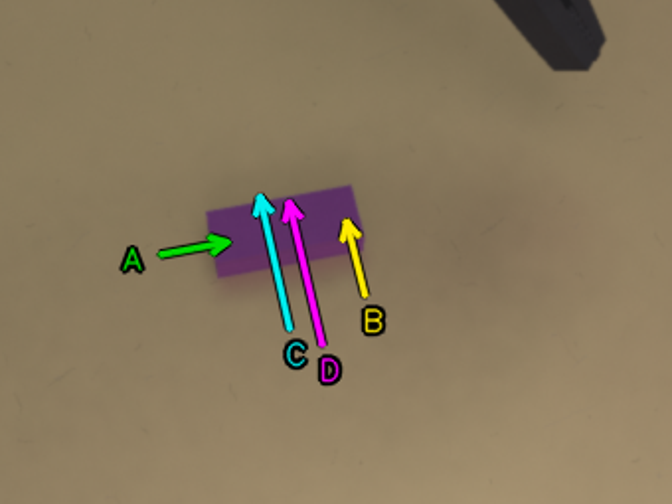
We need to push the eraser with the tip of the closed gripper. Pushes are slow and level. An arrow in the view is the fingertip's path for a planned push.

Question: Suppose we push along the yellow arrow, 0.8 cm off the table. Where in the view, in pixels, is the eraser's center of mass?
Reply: [285, 231]

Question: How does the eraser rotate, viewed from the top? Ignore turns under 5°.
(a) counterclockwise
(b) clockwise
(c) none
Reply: a
